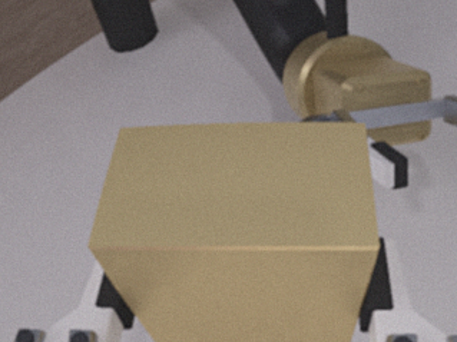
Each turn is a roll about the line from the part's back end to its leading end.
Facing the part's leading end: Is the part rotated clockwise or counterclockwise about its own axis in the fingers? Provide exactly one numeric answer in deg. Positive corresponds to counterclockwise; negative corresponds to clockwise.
0
